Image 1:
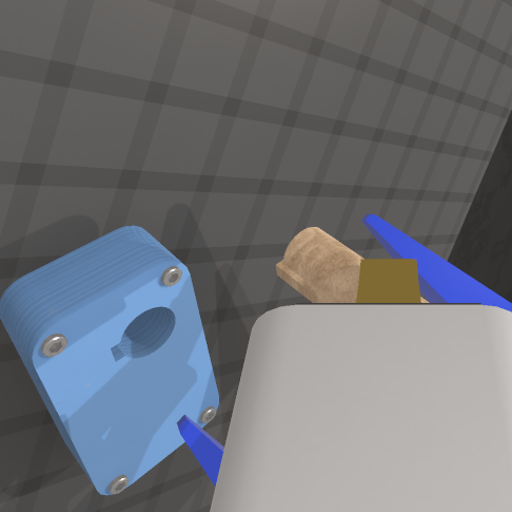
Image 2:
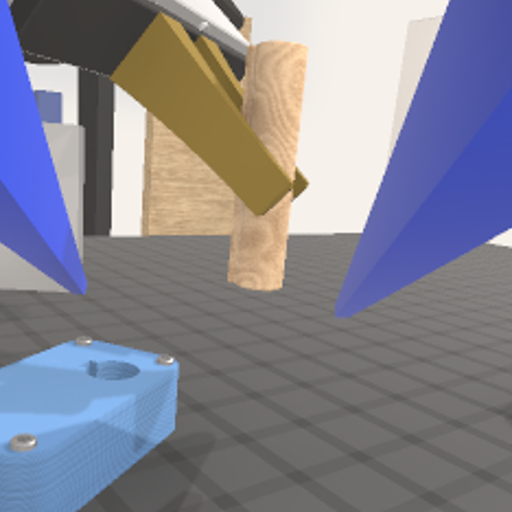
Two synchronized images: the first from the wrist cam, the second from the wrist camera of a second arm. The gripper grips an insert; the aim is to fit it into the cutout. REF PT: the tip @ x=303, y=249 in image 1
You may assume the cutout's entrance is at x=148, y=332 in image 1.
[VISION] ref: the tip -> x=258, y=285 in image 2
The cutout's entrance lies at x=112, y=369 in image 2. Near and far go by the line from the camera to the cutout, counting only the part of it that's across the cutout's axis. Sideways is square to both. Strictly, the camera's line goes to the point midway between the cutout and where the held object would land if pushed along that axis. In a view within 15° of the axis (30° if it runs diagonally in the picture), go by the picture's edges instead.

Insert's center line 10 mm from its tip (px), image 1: x=328, y=268
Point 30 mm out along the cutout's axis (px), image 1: x=209, y=397
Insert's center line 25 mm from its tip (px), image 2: x=266, y=202
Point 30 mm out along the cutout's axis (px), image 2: x=115, y=272
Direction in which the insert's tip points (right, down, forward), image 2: [-0.07, 0.96, 0.27]
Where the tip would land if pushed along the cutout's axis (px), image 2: x=249, y=370
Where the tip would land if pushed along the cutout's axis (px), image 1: x=241, y=205

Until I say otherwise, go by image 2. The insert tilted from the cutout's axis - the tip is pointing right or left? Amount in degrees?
0°
